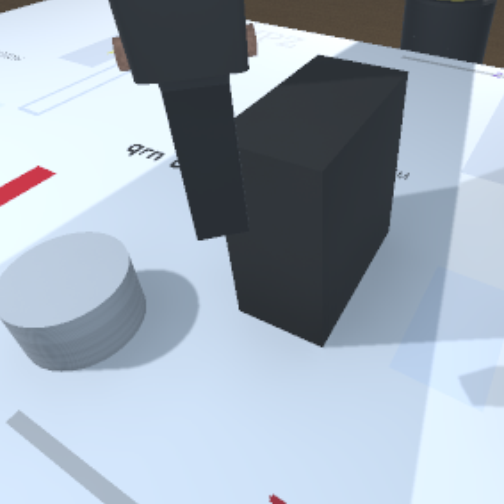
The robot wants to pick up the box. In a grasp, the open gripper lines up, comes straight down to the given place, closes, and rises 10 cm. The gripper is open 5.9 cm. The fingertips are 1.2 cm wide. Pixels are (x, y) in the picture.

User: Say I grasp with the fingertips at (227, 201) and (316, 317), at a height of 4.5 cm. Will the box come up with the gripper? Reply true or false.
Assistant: false
